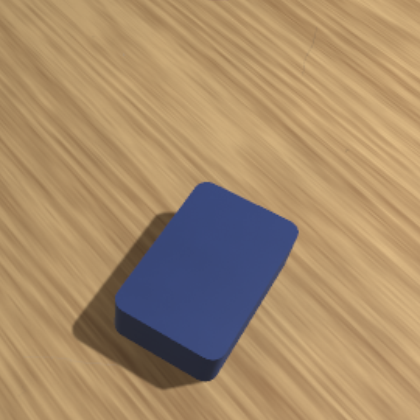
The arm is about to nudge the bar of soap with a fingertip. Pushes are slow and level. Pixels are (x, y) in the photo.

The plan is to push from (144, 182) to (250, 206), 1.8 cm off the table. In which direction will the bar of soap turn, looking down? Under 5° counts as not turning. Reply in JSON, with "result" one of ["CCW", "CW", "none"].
{"result": "CW"}
